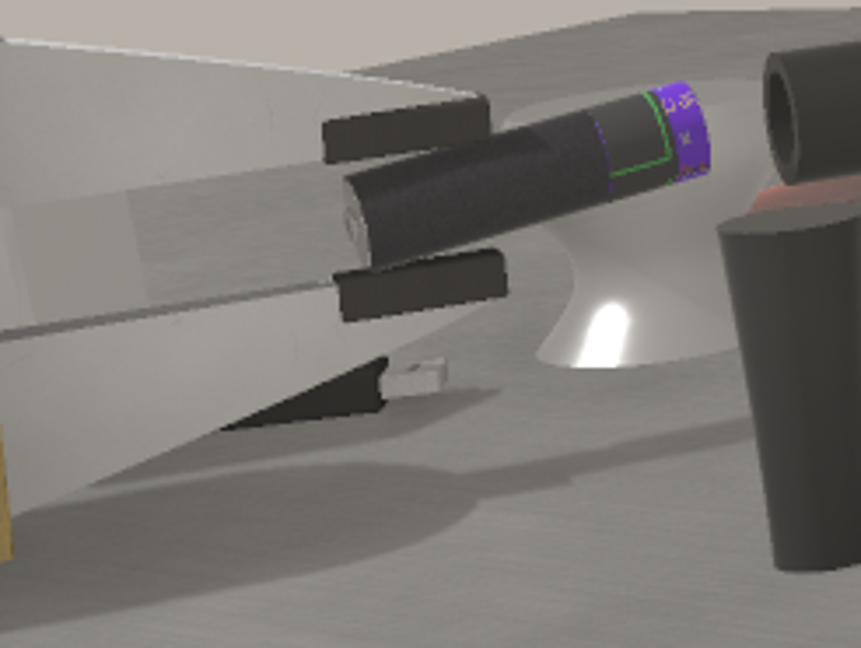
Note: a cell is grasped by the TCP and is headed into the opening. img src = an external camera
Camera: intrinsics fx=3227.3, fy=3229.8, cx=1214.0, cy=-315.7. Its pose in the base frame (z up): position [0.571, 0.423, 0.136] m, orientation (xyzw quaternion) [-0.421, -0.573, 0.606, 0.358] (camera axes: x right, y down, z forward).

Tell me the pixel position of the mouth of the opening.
[780, 119]
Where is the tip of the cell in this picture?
[694, 127]
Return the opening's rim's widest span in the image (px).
98
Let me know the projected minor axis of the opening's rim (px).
23
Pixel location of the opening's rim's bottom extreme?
[787, 168]
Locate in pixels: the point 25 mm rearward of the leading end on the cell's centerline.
[568, 163]
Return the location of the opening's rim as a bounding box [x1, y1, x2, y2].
[767, 70, 794, 168]
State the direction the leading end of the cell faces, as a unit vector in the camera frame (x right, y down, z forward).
[0.87, -0.21, 0.44]
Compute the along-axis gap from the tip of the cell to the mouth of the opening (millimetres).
17
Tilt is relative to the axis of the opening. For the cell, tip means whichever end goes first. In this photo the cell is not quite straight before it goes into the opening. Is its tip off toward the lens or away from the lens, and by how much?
Away from the lens, 3°
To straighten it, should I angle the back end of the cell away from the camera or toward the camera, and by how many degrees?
Away from the camera, 3 degrees
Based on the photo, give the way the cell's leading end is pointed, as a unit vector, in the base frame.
[-0.75, 0.65, 0.12]
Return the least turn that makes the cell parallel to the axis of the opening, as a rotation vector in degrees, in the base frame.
[-5, -5, -4]
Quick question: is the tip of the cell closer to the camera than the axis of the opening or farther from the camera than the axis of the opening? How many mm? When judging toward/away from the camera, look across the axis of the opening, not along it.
Hard to tell from this view: somewhere between 9 mm closer and 4 mm farther. A closer look or another angle would help.
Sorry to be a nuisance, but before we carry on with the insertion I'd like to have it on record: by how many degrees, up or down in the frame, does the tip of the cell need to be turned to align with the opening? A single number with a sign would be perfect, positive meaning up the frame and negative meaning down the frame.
-7°
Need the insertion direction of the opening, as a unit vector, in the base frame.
[-0.71, 0.70, 0.00]
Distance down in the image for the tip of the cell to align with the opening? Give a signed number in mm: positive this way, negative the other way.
1
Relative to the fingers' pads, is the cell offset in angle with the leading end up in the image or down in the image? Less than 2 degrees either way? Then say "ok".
up
